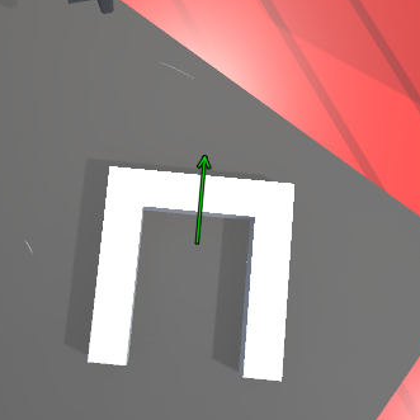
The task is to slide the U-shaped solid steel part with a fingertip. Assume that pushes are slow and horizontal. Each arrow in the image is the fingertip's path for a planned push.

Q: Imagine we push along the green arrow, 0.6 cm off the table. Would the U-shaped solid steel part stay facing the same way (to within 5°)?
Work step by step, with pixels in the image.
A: The push goes from (197, 243) to (204, 156).
In the image, it goes mostly up.
The center of mass is at (194, 253).
The push's line passes through the center of mass.
Pushing up, through the center of mass, slides it with almost no turn.
Answer: Yes
